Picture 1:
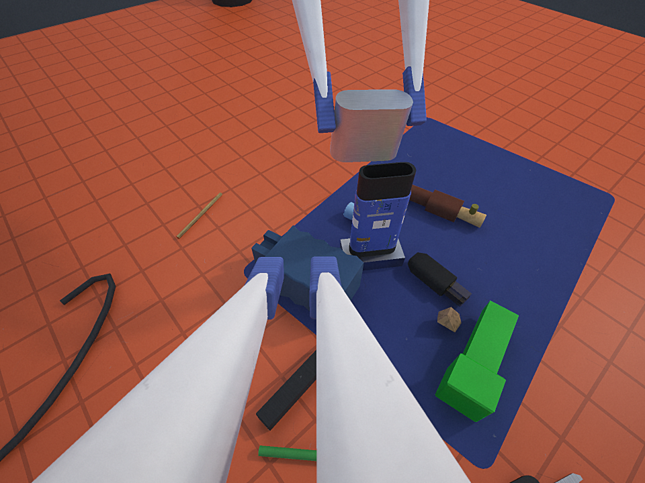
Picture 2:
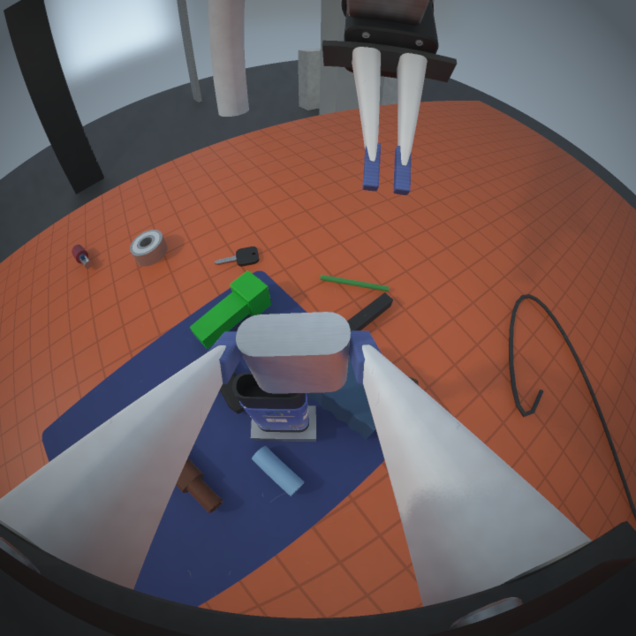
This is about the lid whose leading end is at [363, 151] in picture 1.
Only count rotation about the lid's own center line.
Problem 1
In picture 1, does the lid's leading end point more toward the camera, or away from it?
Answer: away
